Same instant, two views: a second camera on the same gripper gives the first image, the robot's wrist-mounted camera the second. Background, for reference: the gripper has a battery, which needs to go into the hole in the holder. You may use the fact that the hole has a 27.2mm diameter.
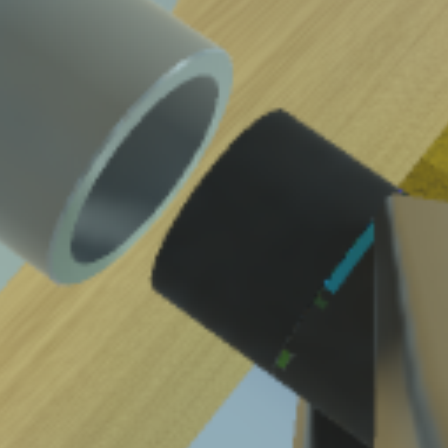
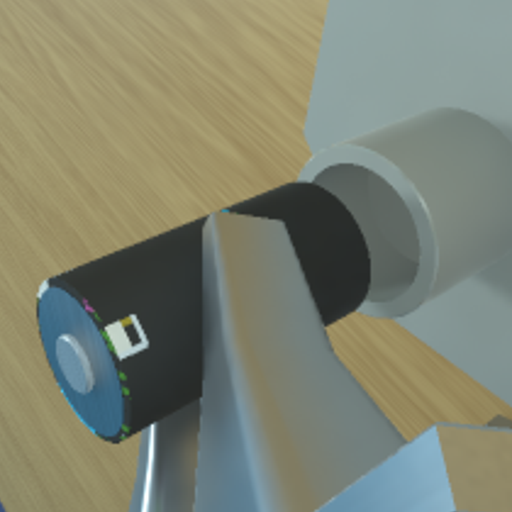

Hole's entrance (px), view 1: [147, 170]
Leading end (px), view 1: [218, 199]
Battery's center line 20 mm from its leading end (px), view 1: [358, 297]
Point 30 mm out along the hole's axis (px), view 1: [354, 316]
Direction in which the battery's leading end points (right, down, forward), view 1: [-0.81, -0.57, 0.15]
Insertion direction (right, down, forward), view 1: [-0.81, -0.57, 0.15]
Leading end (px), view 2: [315, 249]
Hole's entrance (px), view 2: [357, 233]
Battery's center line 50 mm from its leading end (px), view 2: [78, 361]
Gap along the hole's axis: 9.2 mm
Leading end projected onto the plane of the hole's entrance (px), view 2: [349, 233]
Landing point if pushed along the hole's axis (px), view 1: [157, 156]
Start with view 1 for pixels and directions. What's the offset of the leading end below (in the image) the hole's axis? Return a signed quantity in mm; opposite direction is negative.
-2.1
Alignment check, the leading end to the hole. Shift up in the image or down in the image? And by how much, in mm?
Down, 2.1 mm
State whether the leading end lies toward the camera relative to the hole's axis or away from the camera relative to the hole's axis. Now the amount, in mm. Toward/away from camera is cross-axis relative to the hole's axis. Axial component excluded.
Toward, 0.5 mm
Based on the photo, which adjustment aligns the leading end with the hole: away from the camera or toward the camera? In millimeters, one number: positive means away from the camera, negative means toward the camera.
0.5
